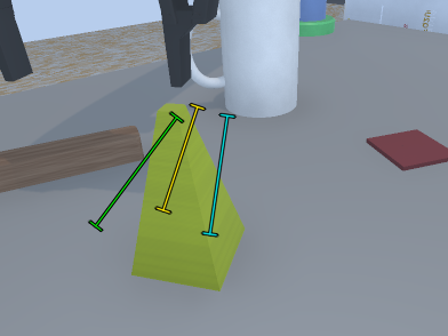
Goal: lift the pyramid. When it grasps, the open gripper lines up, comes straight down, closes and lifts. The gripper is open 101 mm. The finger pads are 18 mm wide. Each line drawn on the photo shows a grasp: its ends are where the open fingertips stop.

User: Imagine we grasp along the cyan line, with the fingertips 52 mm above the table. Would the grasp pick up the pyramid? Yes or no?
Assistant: No
